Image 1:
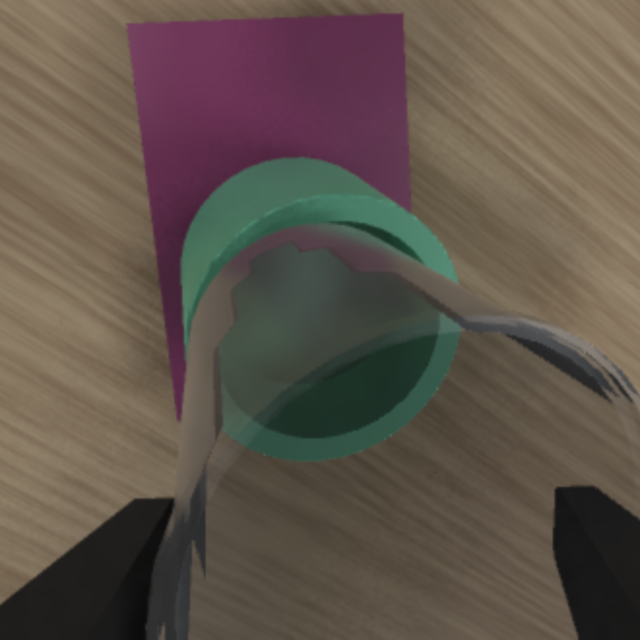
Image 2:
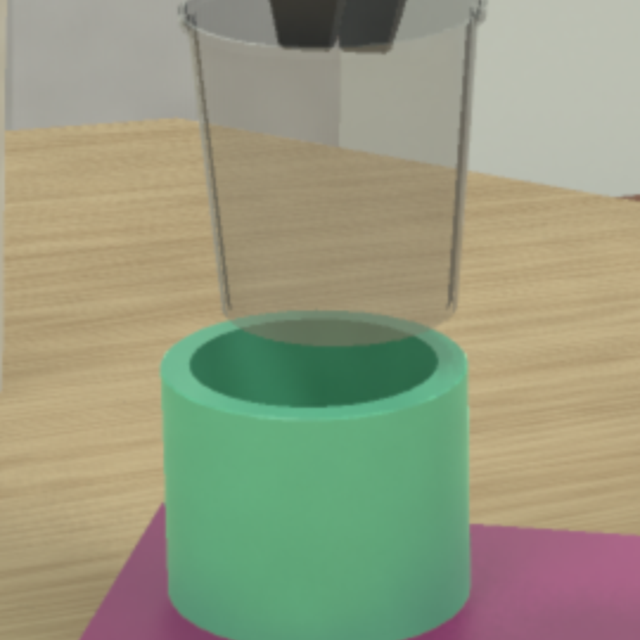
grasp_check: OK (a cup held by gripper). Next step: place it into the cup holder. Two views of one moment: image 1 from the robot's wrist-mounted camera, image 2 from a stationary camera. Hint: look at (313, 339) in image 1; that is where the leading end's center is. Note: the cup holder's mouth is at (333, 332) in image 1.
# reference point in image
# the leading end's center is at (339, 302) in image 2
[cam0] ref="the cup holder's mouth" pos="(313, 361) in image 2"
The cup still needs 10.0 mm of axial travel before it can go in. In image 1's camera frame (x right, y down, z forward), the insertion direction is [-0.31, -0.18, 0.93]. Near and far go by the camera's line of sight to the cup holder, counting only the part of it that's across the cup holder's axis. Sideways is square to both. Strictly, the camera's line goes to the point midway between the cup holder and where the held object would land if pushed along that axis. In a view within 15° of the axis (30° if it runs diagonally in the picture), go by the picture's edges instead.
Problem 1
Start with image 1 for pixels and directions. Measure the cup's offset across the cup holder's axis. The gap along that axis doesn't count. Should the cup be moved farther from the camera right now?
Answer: Yes

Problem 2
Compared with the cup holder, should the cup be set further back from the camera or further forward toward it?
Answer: Further back

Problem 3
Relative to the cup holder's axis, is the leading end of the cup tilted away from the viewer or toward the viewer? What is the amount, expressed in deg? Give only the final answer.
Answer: 0°

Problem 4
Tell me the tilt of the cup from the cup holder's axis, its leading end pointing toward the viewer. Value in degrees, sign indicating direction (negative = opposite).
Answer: 0
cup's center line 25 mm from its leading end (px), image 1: (350, 408)
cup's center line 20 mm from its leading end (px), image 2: (336, 203)
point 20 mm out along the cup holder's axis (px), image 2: (310, 261)
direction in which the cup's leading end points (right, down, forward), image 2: [0.06, 0.95, 0.30]
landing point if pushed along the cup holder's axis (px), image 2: (340, 352)
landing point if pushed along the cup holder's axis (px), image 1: (303, 318)

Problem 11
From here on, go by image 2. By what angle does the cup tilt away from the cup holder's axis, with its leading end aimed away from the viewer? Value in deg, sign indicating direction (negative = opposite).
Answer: 1

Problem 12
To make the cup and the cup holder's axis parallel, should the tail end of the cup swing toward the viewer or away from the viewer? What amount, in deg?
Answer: 1° away

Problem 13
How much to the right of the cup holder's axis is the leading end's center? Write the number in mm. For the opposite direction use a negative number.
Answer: 5.2

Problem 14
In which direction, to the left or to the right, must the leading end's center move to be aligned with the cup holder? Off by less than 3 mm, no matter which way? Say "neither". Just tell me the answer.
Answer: left
